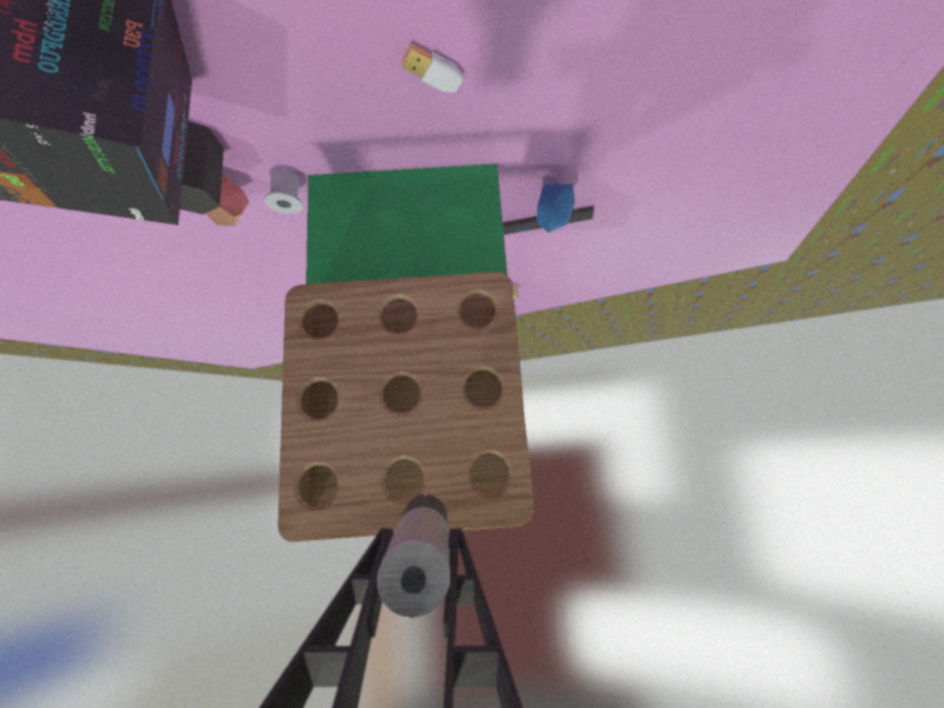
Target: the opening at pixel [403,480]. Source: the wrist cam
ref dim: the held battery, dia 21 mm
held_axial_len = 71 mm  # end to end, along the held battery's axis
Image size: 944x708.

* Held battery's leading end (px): (425, 517)
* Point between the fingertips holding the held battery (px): (422, 535)
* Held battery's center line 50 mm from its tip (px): (418, 555)
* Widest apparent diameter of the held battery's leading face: 47 px
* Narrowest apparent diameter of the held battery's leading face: 44 px
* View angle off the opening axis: 12.1 degrees
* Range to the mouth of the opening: 22.6 cm
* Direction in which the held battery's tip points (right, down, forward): [-0.07, 0.17, 0.98]
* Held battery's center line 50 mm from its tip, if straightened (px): (407, 550)
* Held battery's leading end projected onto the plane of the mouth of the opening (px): (431, 504)
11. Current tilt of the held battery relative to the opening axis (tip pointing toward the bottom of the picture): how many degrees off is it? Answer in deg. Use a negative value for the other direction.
-1.8
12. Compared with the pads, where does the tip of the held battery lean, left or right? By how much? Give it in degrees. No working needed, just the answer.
Left, 4.3 degrees
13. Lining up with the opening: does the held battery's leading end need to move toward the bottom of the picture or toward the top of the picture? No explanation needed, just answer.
Up
